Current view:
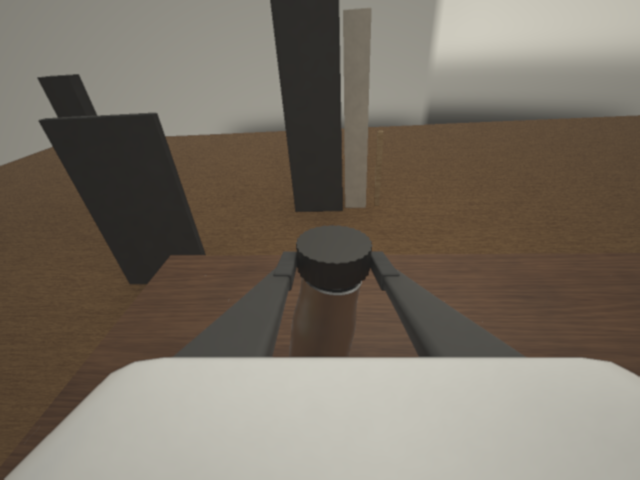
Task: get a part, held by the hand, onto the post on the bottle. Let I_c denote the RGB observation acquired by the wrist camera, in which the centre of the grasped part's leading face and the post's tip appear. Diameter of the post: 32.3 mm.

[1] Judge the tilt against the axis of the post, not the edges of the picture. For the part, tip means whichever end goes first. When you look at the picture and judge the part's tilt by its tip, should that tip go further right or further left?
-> The tip should go further left.
